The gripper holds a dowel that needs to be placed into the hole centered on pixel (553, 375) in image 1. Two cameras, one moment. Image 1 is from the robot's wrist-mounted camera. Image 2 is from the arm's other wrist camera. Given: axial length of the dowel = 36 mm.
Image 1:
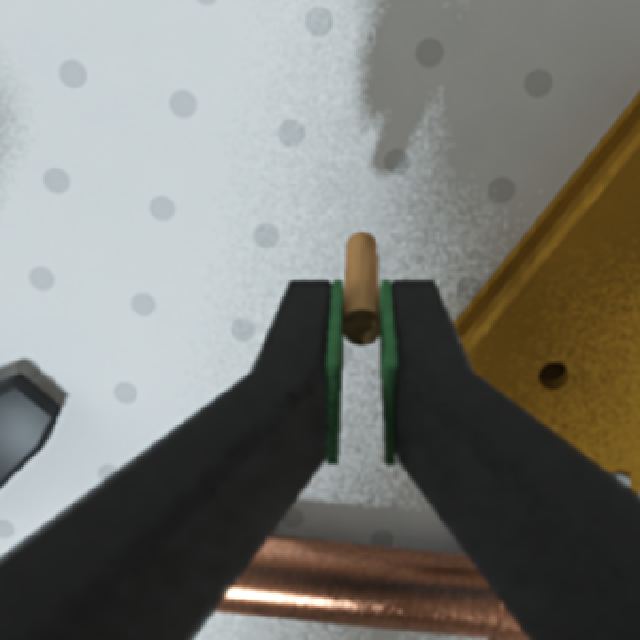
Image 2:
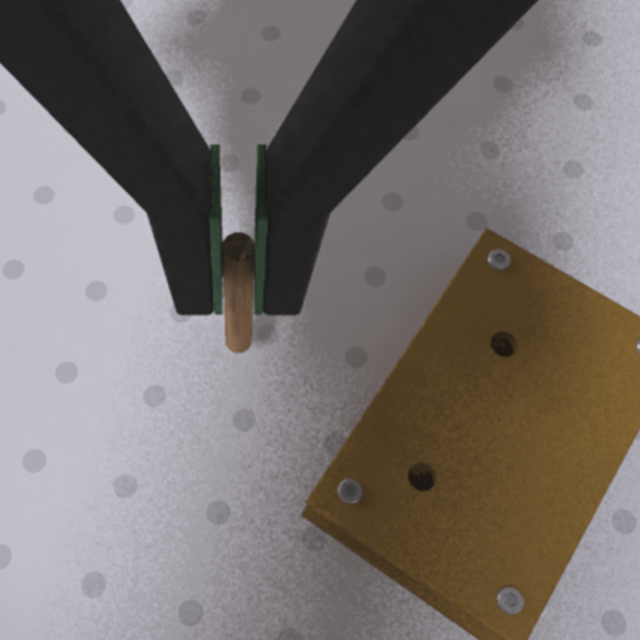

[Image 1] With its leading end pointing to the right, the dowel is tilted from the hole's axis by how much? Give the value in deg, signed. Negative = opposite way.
-0.8
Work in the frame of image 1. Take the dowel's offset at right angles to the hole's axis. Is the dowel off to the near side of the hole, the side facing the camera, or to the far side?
near
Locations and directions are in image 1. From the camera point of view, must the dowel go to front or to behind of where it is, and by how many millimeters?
To behind, 31.3 mm
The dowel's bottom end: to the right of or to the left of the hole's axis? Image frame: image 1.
left
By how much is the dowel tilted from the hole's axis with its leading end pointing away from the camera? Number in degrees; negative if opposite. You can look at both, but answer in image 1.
2.5
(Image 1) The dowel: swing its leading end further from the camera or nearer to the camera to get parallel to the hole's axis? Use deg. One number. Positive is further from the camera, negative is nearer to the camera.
-2.5
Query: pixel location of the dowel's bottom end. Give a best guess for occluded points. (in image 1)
(361, 246)
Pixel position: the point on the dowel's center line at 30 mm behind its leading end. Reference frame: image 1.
(361, 310)
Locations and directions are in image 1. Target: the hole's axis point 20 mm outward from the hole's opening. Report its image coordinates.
(576, 433)
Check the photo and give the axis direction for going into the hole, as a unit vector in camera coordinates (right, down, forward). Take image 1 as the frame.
[0.02, -0.41, 0.91]
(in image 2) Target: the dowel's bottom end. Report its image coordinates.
(238, 340)
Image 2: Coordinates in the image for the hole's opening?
(422, 476)
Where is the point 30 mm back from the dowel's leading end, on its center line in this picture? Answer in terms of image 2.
(238, 266)
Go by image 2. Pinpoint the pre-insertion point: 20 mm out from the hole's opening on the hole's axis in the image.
(444, 450)
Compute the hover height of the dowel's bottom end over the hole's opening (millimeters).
3.9 mm
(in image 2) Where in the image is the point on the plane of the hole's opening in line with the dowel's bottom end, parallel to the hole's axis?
(238, 347)
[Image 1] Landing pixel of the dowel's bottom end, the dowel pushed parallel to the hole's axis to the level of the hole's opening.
(361, 239)
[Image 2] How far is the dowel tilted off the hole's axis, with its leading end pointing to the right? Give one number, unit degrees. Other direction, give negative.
0.7
